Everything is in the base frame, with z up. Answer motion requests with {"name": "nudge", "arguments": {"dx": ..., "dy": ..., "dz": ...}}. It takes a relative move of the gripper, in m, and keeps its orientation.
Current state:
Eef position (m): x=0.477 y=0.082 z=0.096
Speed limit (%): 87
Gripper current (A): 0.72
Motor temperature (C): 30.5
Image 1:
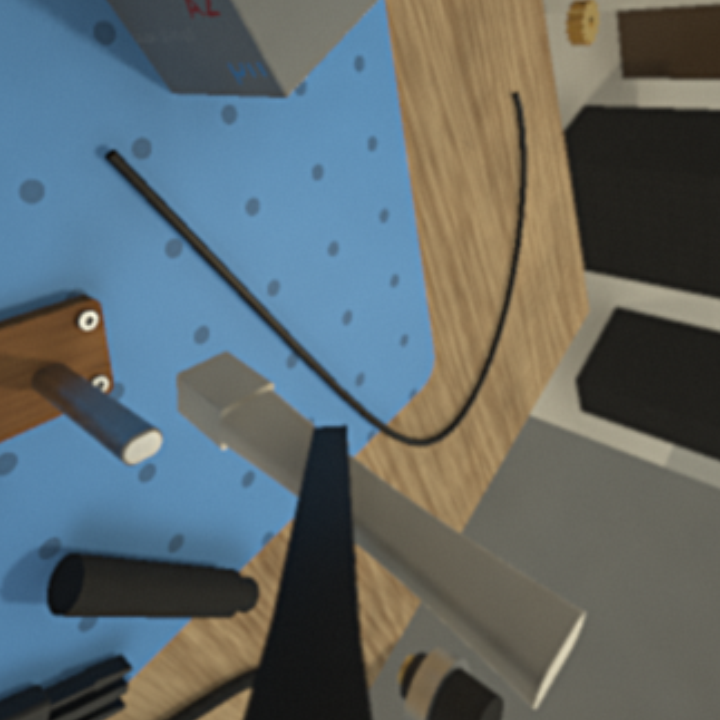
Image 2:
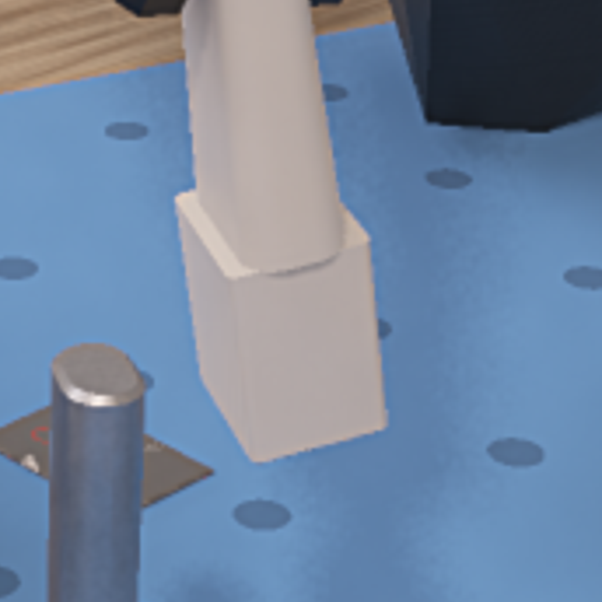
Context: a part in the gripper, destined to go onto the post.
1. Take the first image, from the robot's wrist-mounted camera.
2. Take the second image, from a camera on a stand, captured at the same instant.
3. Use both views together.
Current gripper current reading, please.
0.72 A
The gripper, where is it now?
x=0.477 y=0.082 z=0.096
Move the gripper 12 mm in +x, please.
{"name": "nudge", "arguments": {"dx": 0.012, "dy": 0.000, "dz": 0.000}}
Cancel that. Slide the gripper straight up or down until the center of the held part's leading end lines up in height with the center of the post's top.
{"name": "nudge", "arguments": {"dx": 0.000, "dy": 0.000, "dz": -0.004}}
